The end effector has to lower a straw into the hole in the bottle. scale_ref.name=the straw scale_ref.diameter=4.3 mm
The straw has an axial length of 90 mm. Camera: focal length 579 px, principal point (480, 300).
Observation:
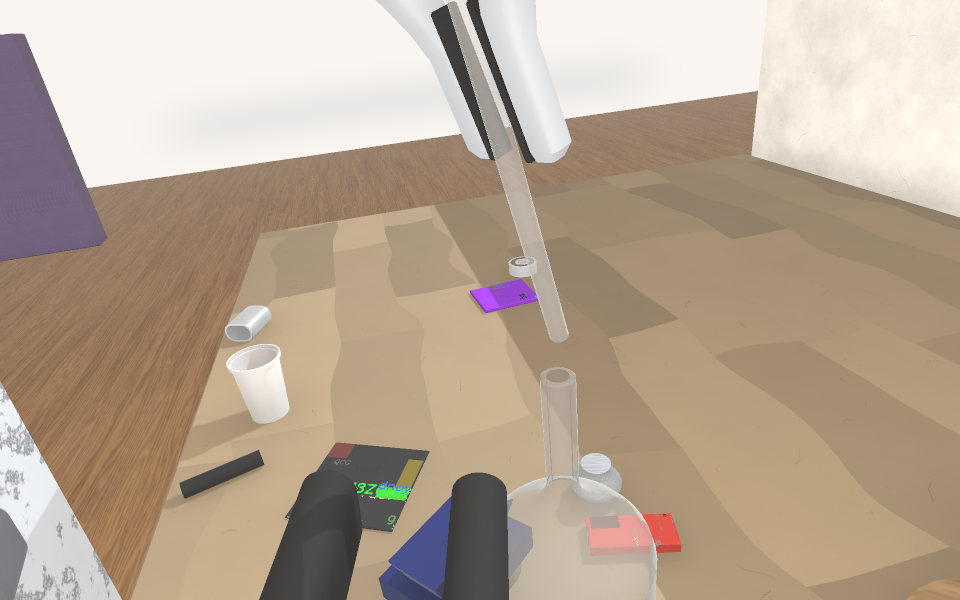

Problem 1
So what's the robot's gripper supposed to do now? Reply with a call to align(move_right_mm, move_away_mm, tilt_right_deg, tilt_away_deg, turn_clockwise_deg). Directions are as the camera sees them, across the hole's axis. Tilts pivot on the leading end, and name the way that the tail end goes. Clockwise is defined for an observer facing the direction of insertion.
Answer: align(-0.7, -6.8, 9, 17, 0)

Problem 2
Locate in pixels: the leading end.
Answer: (559, 335)

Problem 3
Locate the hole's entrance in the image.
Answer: (557, 375)

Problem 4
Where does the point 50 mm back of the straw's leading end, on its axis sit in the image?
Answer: (502, 138)

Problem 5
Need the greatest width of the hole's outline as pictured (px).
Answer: 24 px

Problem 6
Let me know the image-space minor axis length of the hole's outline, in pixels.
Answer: 13 px

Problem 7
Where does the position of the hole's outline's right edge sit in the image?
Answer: (569, 375)

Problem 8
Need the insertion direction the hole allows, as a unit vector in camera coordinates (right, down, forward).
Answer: [0.10, 0.89, 0.44]

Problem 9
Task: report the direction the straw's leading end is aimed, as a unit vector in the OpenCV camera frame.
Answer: [0.28, 0.70, 0.66]

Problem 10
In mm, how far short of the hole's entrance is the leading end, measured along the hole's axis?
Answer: 6.2 mm

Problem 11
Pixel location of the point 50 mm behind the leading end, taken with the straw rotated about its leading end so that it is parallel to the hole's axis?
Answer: (548, 103)

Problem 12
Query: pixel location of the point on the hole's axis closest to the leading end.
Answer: (556, 351)
